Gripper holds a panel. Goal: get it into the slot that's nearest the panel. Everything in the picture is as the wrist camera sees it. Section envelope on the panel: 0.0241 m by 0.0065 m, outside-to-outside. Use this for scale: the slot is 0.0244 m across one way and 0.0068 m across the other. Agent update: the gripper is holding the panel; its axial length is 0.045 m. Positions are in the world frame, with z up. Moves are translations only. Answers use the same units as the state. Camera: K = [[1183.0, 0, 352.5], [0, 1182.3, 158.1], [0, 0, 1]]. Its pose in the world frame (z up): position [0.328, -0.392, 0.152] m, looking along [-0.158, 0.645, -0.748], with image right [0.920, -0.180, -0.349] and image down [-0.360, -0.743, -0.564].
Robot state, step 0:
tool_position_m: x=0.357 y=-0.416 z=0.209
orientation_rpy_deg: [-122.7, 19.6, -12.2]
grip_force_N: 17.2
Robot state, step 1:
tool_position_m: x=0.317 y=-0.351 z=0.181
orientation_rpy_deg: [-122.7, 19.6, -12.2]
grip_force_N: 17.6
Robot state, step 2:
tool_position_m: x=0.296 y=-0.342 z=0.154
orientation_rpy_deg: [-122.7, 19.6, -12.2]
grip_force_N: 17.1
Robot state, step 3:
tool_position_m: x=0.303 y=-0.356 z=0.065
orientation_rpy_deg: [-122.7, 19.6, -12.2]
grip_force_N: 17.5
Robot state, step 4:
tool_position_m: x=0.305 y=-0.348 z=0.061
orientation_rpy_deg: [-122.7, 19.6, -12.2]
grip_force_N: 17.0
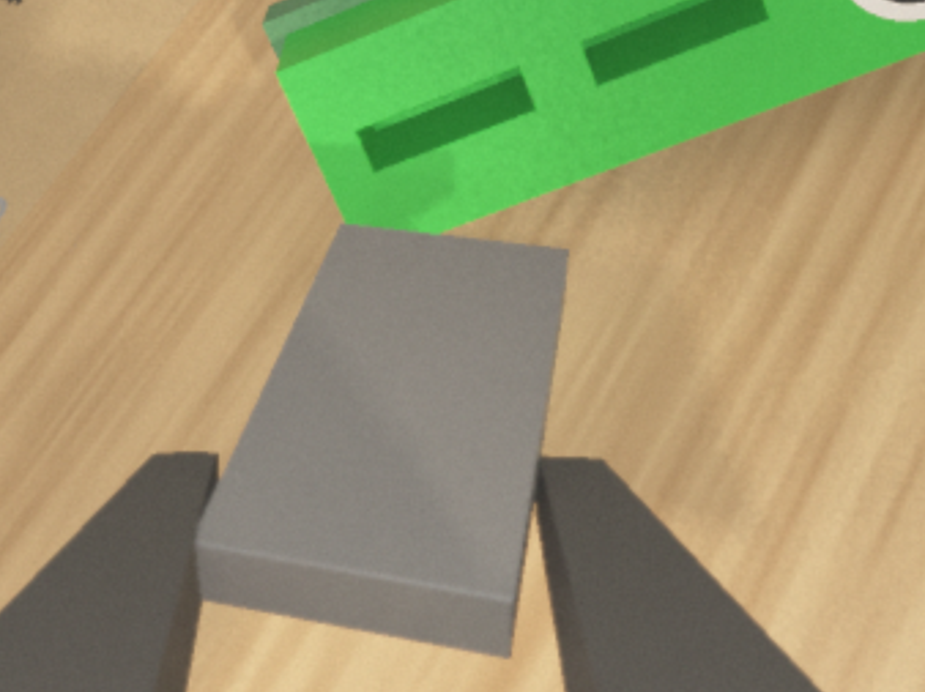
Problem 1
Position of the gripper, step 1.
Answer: x=0.317 y=-0.351 z=0.181
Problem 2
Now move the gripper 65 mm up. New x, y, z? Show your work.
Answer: Now at x=0.305 y=-0.348 z=0.061
Move by x=0.000 y=0.000 z=0.065
x: 0.305 + 0.000 = 0.305
y: -0.348 + 0.000 = -0.348
z: 0.061 + 0.065 = 0.126
Answer: x=0.305 y=-0.348 z=0.126
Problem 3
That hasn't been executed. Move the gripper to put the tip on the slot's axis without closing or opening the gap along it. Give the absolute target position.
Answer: x=0.307 y=-0.348 z=0.061
